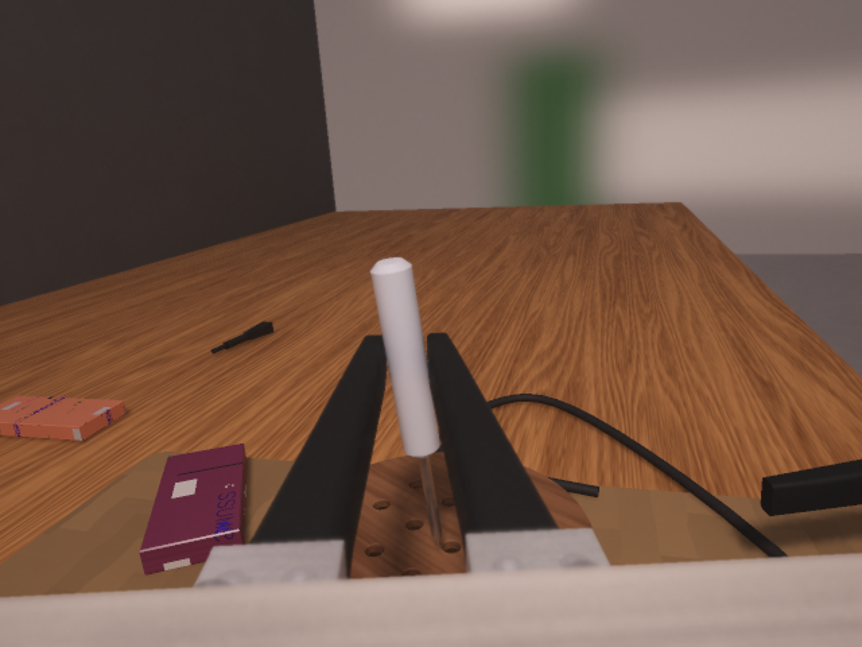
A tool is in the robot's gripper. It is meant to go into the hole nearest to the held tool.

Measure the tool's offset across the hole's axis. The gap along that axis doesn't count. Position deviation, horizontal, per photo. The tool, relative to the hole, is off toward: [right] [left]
Left
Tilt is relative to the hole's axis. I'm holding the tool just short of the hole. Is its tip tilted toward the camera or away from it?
Away from the camera.
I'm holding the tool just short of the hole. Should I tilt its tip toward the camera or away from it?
Toward the camera.
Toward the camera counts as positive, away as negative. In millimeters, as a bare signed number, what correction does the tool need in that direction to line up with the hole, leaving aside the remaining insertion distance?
-3
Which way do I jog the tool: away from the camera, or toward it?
away
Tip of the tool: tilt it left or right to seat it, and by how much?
Left by 5°
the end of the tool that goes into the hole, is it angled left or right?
right
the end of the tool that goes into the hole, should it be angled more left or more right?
left
